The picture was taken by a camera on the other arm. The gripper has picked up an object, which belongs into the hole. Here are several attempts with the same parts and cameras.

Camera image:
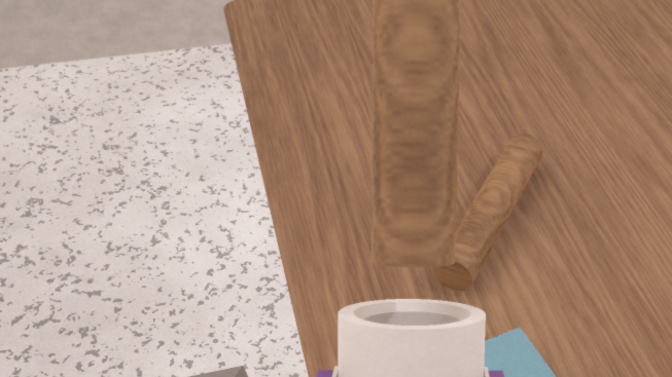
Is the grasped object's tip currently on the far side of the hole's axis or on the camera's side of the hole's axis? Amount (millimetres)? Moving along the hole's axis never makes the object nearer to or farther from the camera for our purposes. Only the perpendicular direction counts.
0 mm

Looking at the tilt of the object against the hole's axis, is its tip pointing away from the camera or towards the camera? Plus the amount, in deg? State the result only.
0.0 deg
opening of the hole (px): (412,312)

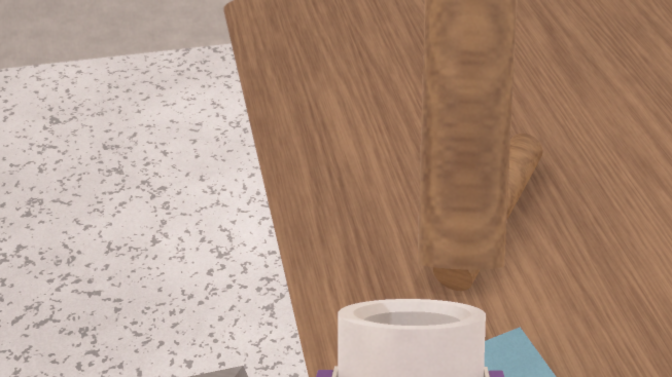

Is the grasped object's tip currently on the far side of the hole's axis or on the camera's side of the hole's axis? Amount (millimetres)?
camera's side, 8 mm

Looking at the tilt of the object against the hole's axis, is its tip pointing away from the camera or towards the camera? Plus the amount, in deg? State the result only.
towards, 0.7 deg
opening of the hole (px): (412,312)

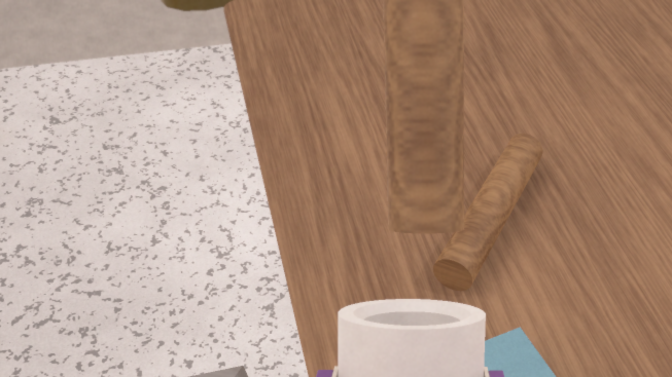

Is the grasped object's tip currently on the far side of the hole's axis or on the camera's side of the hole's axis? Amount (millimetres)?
far side, 14 mm

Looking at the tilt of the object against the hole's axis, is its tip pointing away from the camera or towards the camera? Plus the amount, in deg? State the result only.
away, 2.0 deg
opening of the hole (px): (412,312)

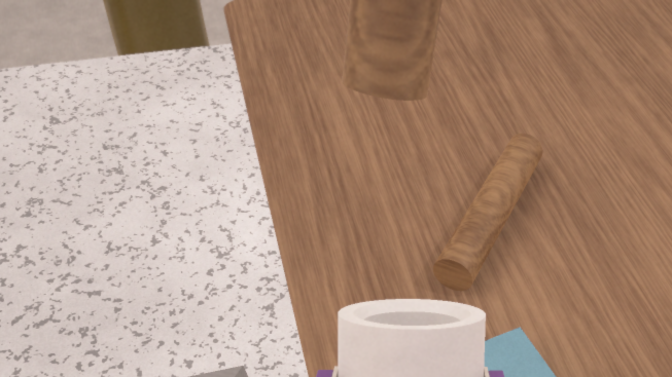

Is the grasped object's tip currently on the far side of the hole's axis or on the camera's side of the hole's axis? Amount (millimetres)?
far side, 1 mm

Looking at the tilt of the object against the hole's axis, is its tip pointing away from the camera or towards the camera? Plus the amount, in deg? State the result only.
away, 18.5 deg
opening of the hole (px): (412,312)

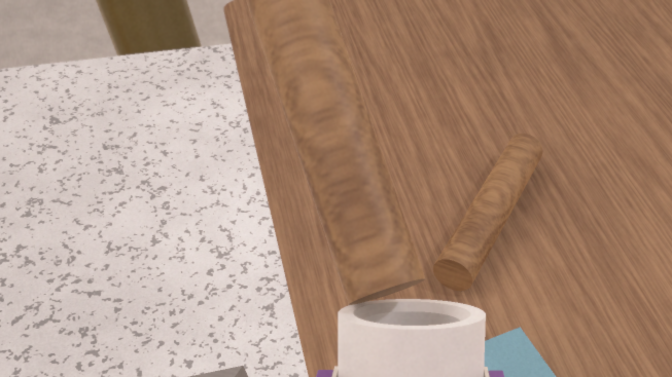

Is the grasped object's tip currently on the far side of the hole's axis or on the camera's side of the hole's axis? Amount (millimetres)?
far side, 4 mm

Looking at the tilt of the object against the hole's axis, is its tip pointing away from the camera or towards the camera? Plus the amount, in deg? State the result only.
towards, 14.8 deg
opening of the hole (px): (412,312)

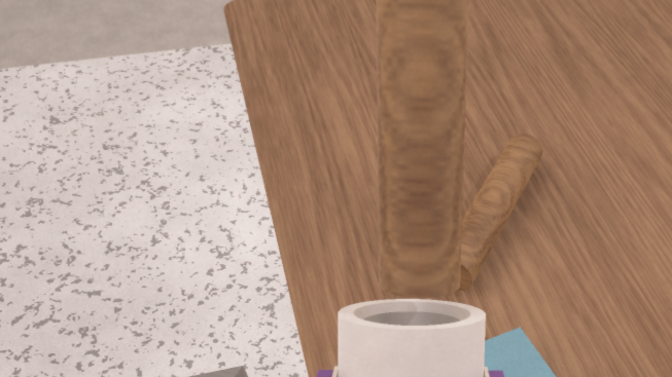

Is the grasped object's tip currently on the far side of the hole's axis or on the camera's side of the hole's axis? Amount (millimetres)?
far side, 2 mm

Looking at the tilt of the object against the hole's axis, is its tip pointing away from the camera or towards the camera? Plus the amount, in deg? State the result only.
away, 9.9 deg
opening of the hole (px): (412,312)

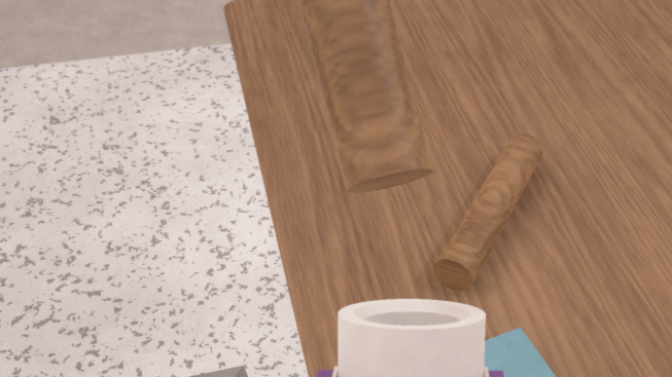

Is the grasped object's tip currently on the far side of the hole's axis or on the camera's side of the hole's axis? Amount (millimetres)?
camera's side, 6 mm

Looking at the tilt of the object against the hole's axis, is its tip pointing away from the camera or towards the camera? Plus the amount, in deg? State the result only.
towards, 9.8 deg
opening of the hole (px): (412,312)

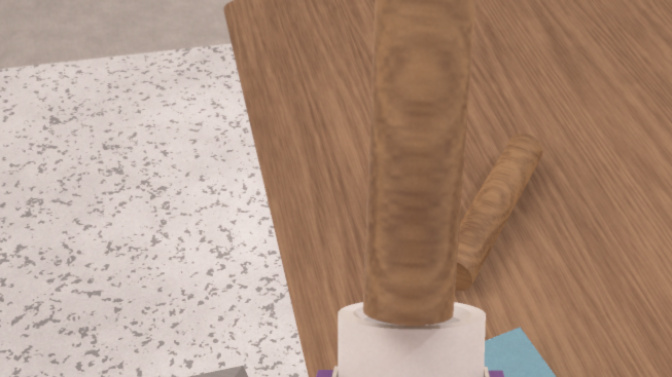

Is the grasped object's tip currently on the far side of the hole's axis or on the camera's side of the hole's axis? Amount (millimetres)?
camera's side, 13 mm

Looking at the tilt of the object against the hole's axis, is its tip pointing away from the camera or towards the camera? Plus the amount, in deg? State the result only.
away, 5.3 deg
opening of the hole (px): (412,312)
